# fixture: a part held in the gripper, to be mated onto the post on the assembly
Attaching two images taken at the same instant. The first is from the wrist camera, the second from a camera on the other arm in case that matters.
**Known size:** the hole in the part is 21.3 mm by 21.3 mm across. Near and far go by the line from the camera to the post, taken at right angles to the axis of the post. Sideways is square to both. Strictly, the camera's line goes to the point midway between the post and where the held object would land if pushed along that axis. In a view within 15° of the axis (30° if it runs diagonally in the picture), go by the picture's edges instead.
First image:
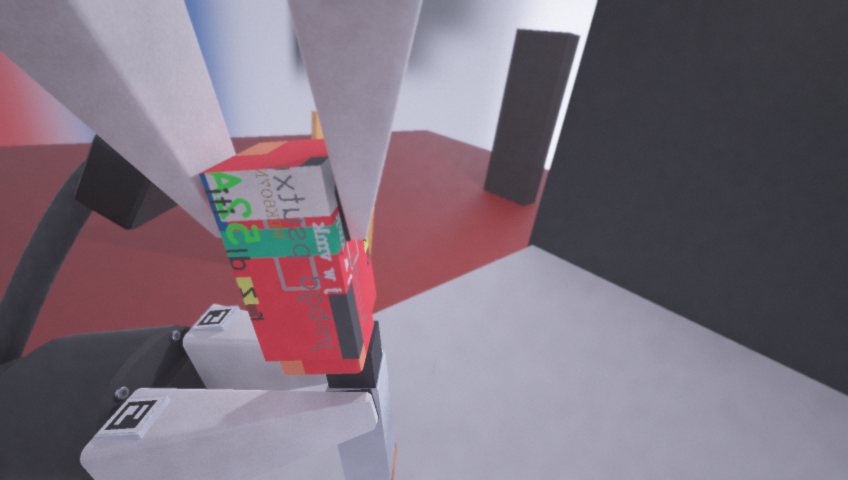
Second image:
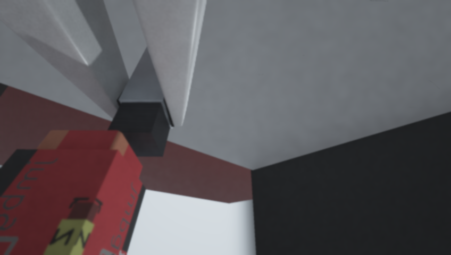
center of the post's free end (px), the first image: (351, 335)
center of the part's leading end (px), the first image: (332, 346)
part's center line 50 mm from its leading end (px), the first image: (303, 226)
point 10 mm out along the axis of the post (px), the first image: (348, 316)
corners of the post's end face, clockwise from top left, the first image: (333, 320), (378, 320), (371, 352), (321, 352)
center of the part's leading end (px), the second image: (101, 150)
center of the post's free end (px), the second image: (136, 145)
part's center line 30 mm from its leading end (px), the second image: (63, 224)
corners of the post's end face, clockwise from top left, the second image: (105, 132), (151, 132), (162, 156), (124, 156)
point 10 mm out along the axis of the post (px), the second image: (129, 164)
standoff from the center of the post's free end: 5.6 mm
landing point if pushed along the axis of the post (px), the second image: (106, 140)
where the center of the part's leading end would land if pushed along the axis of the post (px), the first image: (334, 357)

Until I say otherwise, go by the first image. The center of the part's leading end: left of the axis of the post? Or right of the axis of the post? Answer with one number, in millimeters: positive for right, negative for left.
-7.9

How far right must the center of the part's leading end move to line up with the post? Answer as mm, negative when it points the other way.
+7.9

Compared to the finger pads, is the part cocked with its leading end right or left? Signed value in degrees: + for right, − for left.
+4

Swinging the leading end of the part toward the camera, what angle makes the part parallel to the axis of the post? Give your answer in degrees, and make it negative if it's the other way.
-1

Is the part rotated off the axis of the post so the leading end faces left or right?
right

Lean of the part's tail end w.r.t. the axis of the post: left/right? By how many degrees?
left, 2 deg

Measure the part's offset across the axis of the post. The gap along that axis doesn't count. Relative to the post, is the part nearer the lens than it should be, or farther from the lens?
Nearer
